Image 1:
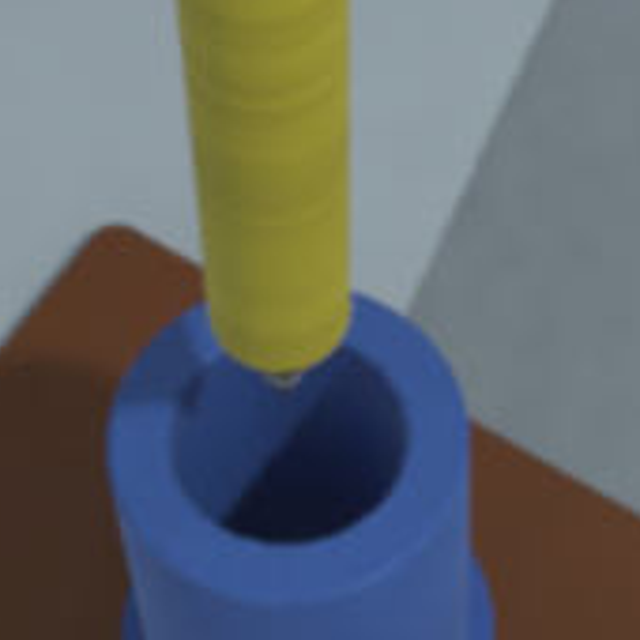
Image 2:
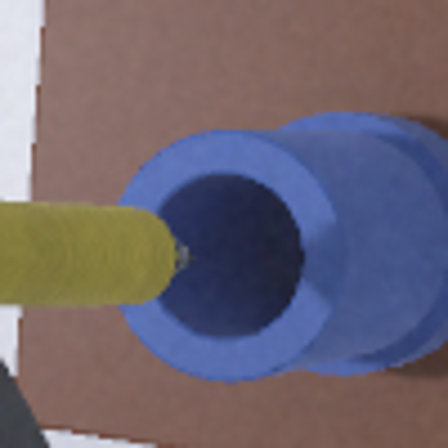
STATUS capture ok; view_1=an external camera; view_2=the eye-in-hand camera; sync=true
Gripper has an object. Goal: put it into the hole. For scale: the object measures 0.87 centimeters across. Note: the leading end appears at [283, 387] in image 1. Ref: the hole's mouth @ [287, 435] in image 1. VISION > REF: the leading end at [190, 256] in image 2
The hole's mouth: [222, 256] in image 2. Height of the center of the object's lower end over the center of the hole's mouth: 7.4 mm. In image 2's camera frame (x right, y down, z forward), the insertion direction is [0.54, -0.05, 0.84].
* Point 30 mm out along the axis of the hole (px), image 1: [262, 195]
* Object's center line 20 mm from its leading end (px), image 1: [276, 244]
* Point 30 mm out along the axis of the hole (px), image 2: [88, 270]
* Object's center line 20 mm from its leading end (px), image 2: [87, 255]
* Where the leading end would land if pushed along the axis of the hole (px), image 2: [220, 253]
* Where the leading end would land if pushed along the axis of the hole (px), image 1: [289, 439]

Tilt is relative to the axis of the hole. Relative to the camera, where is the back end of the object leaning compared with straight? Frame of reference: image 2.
Away from the camera

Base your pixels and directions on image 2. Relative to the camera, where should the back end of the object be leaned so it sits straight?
Toward the camera

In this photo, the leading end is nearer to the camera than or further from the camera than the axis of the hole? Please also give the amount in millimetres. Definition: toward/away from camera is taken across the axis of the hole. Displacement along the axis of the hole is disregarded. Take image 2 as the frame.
0.2 mm further

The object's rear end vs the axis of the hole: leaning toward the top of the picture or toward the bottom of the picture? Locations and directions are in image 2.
Up

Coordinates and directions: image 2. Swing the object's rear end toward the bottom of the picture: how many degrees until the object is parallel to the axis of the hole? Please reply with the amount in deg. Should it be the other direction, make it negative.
3

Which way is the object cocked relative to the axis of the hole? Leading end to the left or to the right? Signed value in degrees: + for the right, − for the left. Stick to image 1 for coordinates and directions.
-1

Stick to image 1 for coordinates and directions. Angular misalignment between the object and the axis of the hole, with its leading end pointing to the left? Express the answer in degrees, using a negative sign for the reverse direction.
1
